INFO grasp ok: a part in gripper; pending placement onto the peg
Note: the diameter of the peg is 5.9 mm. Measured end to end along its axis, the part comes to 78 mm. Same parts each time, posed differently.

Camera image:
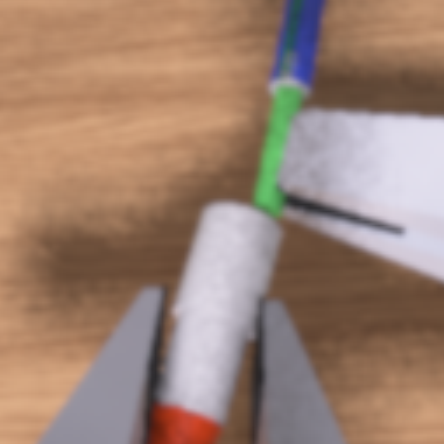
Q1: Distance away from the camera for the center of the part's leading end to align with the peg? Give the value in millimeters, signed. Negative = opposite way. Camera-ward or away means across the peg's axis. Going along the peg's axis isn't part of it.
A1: -0.2
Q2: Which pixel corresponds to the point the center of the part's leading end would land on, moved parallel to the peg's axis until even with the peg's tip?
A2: (245, 207)

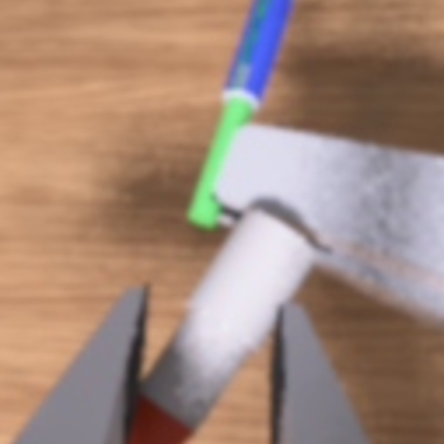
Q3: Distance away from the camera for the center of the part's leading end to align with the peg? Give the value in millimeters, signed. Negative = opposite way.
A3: 12.8
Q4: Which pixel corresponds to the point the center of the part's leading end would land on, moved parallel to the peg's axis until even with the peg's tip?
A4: (284, 221)

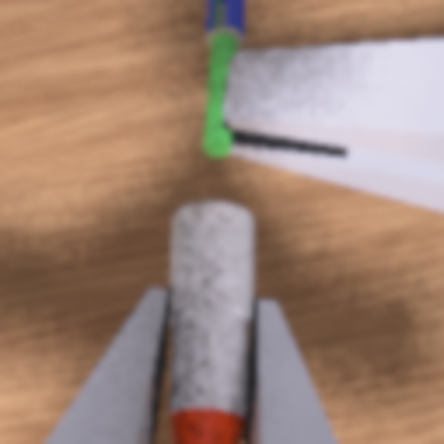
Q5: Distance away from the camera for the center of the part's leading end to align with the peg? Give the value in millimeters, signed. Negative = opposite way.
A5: -0.1
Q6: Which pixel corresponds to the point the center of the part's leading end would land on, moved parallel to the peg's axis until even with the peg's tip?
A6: (217, 149)

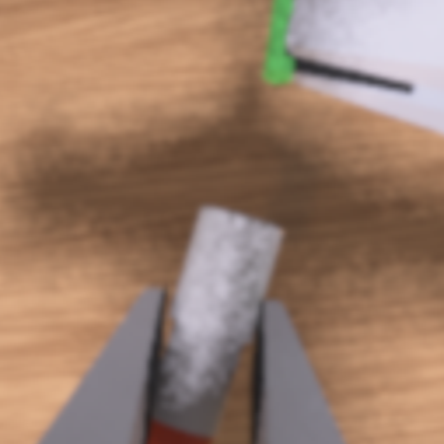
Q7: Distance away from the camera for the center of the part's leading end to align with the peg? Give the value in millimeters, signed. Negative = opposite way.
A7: -2.2
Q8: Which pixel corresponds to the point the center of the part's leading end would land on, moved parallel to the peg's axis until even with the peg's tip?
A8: (261, 79)

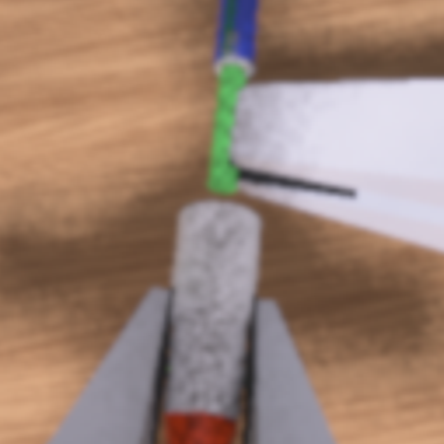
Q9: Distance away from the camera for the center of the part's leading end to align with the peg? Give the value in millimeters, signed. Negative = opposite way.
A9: 0.0
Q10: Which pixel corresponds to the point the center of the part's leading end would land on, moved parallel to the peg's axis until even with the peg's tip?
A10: (222, 187)

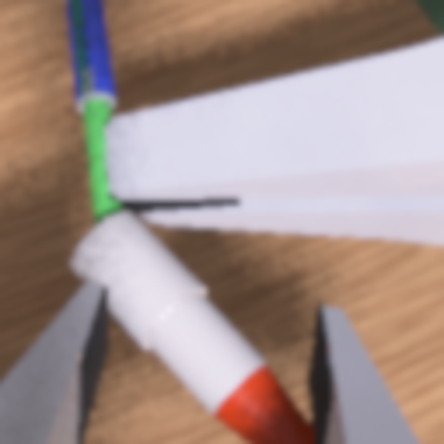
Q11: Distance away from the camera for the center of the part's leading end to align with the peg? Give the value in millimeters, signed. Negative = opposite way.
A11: 1.9
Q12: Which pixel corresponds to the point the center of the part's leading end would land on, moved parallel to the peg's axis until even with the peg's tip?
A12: (100, 220)

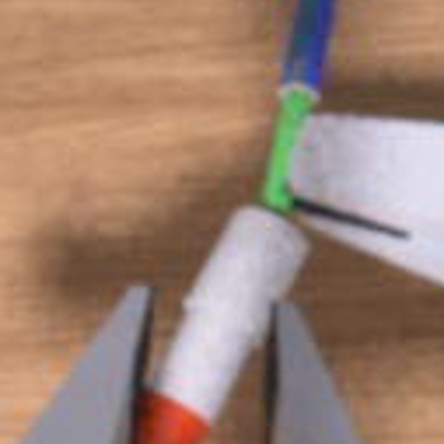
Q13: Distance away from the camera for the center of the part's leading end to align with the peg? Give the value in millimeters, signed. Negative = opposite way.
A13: 2.0
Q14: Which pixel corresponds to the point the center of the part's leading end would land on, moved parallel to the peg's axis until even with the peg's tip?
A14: (275, 209)

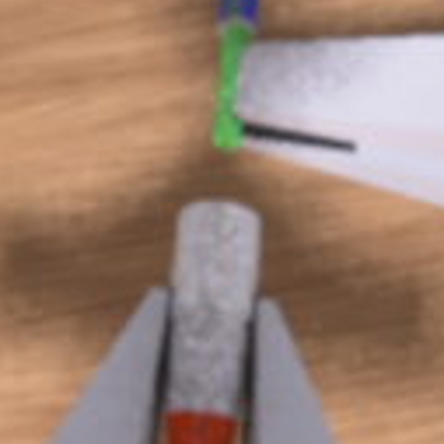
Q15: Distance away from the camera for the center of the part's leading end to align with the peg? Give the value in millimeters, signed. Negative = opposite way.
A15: 0.0
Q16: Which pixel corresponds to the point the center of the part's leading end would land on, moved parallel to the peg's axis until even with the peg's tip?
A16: (226, 141)
